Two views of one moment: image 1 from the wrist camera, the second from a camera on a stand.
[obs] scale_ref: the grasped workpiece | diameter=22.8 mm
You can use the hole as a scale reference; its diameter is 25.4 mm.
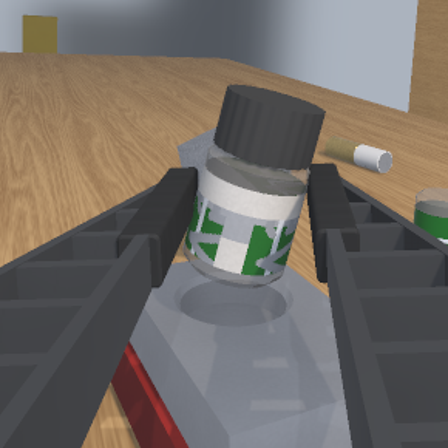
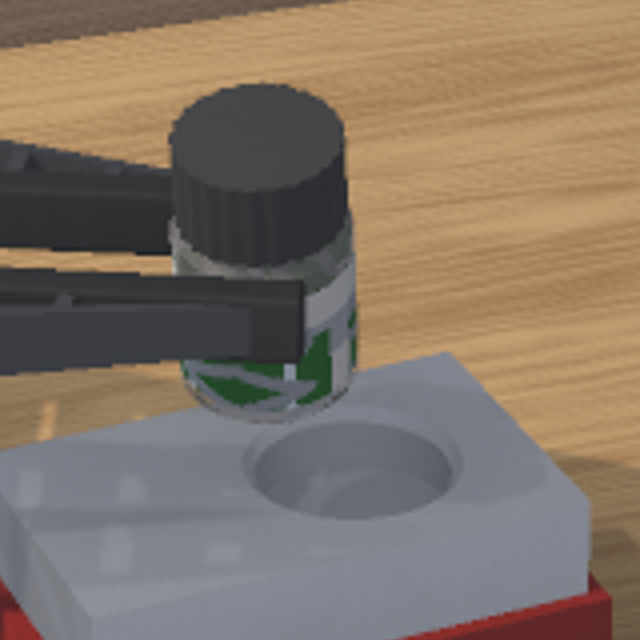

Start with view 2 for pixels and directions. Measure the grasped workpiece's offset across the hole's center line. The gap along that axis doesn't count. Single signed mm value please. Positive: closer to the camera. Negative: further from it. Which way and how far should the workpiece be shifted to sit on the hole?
1.4
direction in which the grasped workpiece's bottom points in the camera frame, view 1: [-0.26, 0.96, 0.13]
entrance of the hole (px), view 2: (352, 461)
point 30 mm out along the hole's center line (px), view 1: (240, 174)
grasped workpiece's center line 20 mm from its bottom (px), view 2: (263, 254)
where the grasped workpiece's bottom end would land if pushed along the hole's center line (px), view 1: (228, 317)
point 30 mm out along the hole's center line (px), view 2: (352, 256)
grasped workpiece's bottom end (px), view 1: (231, 266)
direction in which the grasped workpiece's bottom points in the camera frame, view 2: [0.05, 0.78, 0.63]
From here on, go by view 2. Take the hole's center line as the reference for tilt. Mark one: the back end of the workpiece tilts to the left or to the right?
left
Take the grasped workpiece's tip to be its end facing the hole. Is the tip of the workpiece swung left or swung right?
It's swung right.
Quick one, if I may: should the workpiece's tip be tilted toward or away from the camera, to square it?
Toward
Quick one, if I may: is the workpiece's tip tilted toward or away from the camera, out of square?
Away
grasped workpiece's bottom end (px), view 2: (270, 375)
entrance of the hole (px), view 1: (234, 296)
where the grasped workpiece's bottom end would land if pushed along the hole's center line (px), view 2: (271, 456)
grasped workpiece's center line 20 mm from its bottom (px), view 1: (254, 181)
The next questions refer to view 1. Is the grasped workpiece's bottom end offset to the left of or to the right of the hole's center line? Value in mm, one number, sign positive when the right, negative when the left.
-1.0
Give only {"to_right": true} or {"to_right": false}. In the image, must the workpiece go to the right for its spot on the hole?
{"to_right": true}
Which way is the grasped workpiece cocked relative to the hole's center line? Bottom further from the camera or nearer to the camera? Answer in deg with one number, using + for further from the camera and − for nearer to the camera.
1
